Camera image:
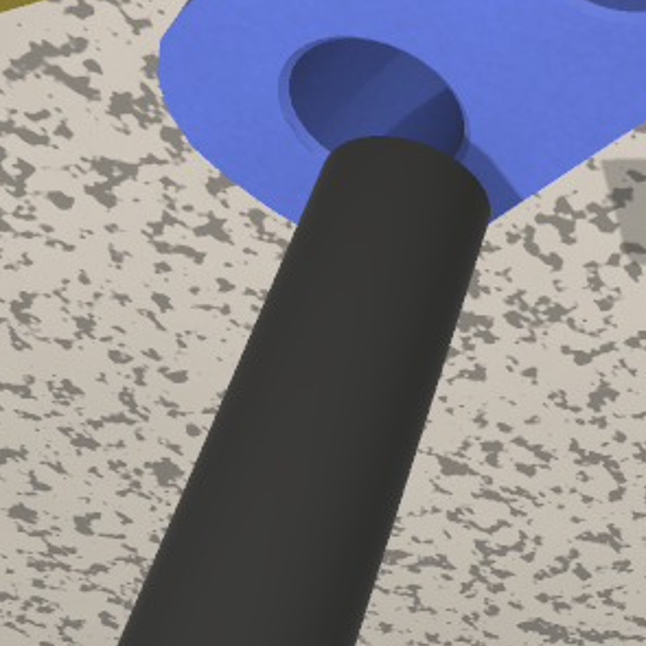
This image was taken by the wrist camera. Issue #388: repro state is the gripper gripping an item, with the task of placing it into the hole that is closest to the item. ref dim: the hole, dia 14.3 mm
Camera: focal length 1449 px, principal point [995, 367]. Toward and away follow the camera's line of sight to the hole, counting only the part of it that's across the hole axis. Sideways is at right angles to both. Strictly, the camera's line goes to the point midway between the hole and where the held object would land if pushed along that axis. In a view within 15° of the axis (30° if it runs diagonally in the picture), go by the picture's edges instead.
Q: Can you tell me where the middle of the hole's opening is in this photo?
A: [375, 115]

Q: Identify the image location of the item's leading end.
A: [409, 190]

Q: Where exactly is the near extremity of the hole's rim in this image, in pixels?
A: [401, 56]

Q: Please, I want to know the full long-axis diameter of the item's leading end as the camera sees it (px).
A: 157 px

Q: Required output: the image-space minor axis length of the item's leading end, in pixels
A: 95 px

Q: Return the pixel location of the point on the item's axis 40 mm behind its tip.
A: [257, 599]

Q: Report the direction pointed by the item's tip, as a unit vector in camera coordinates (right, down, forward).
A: [0.01, -0.78, 0.62]

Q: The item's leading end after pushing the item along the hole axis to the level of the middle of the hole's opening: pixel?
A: [416, 173]

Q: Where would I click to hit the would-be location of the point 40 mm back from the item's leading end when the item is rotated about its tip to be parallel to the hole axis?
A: [238, 570]

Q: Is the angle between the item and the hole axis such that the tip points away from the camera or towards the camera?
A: towards

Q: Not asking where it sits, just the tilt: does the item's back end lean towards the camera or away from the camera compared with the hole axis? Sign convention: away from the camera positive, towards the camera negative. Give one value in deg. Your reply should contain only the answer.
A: 4

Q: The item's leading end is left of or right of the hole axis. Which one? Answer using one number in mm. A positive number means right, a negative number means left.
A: 5

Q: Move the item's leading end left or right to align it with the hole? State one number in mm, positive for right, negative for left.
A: -5

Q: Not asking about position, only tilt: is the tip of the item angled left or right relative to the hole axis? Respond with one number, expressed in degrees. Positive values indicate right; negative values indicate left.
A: -3

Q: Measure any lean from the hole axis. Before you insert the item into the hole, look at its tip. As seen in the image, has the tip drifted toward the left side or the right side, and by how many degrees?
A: The left side, 3 degrees

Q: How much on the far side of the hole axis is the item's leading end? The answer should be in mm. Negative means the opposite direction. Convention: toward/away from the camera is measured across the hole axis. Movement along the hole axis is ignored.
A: 4
